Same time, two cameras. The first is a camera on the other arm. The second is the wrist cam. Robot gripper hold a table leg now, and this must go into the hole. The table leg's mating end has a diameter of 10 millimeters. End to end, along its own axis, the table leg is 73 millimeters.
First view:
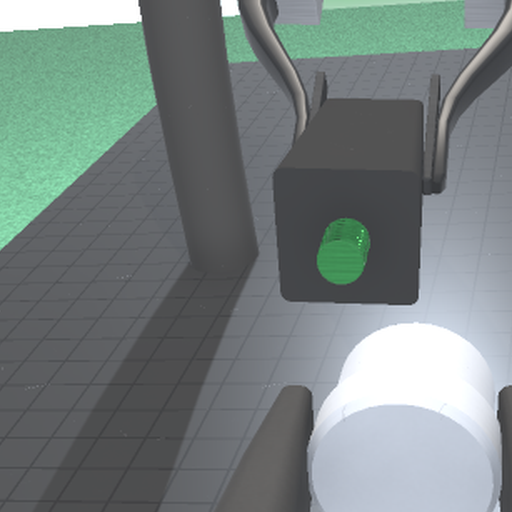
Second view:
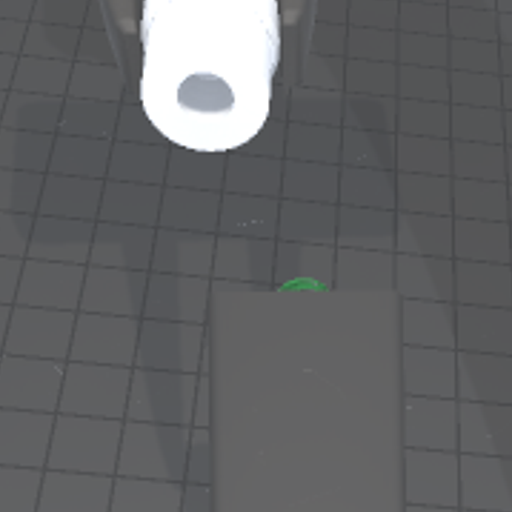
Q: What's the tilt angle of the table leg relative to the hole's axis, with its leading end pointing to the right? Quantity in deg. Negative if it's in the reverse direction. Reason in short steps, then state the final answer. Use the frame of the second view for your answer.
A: Leading end at [303, 297]
30 mm back along its center line: [306, 441]
If it were straight, that would be at [300, 440]
The difference has a component of 5.3 px to the right
At about 6.25 px/mm, that's 5.3 / 6.25 = 0.8 mm
Its tail end leans asin(0.8 / 30) = 2° that way, so its leading end points to the left
Final answer: -2
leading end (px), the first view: [340, 263]
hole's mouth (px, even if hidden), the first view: [416, 392]
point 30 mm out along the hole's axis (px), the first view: [431, 308]
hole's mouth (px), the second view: [205, 98]
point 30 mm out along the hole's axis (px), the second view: [195, 210]
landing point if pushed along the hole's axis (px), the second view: [307, 102]
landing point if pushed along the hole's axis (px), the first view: [294, 390]
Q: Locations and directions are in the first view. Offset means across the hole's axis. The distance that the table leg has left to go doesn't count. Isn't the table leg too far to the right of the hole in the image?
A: No
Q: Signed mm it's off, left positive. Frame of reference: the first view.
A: 19.1 mm
